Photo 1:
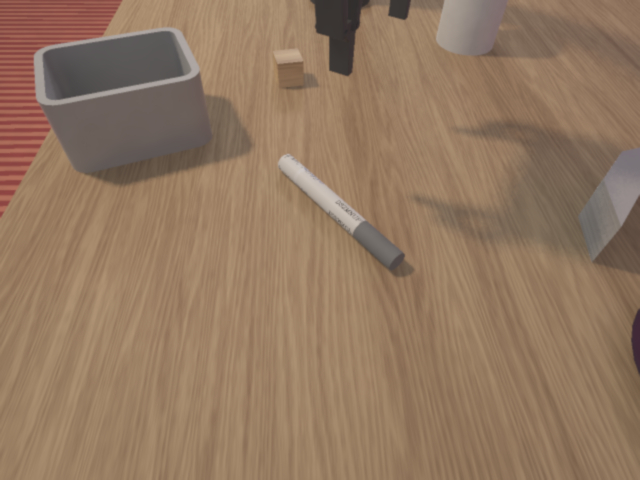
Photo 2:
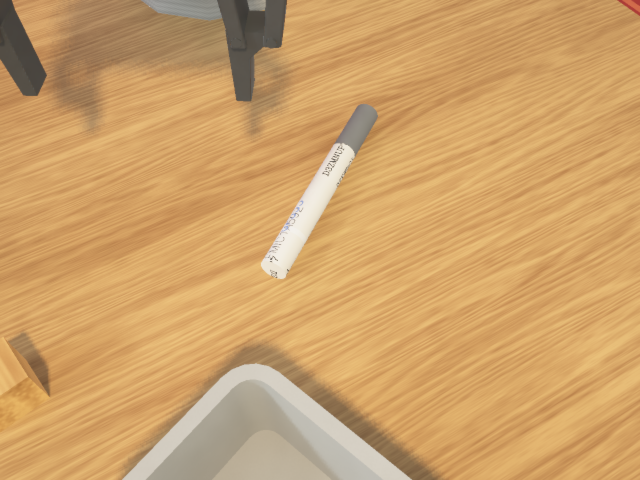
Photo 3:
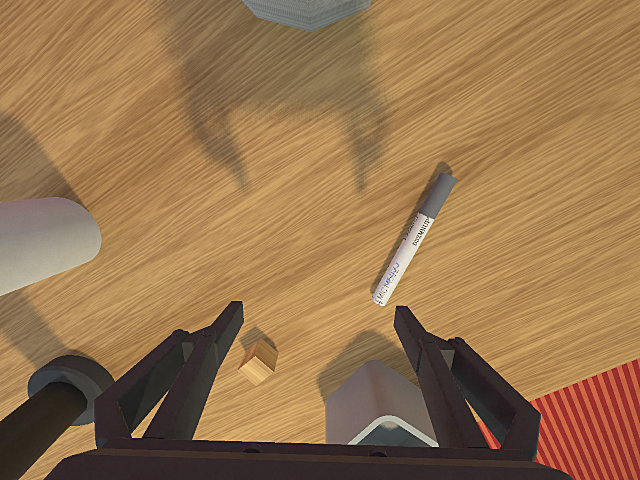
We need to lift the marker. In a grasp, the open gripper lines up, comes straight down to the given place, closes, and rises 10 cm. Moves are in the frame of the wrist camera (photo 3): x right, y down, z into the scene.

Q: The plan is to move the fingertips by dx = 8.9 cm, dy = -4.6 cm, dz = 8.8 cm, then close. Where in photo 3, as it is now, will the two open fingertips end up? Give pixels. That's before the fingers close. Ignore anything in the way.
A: (359, 239) and (456, 242)

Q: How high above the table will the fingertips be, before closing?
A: 0.4 cm

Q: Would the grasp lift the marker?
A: Yes.

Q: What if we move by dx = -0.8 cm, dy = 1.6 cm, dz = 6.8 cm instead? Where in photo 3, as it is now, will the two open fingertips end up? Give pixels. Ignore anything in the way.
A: (258, 307) and (363, 310)

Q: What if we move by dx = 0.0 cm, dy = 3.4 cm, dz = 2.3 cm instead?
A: (253, 349) and (384, 352)

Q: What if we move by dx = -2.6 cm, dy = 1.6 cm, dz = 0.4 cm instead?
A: (205, 334) and (352, 338)

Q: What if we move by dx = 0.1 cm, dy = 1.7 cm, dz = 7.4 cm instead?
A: (269, 306) and (372, 309)
